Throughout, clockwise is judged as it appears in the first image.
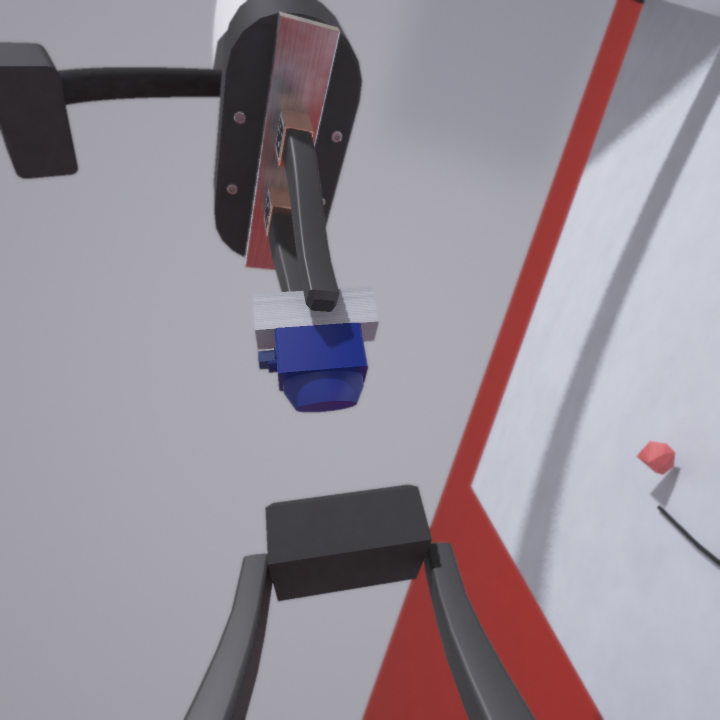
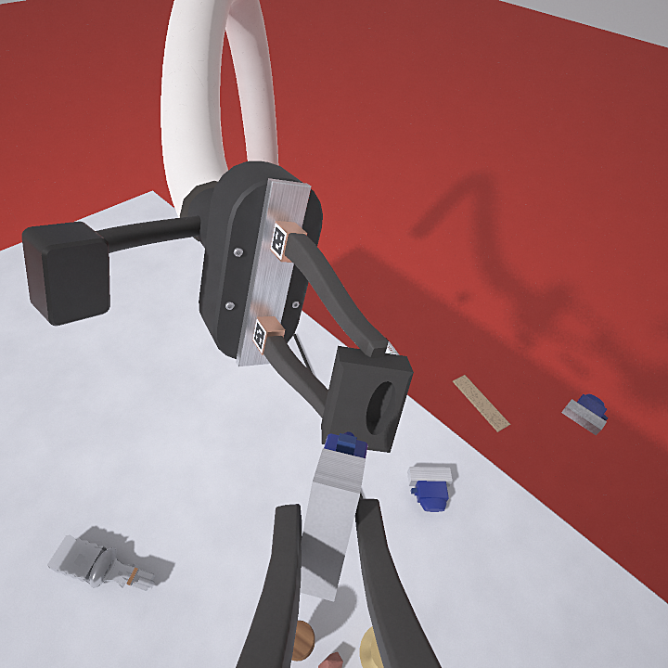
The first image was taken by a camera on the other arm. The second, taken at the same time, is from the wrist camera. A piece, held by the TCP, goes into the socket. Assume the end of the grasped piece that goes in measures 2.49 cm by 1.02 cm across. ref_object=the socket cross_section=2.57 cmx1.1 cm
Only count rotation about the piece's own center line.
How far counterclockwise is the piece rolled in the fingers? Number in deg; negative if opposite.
13
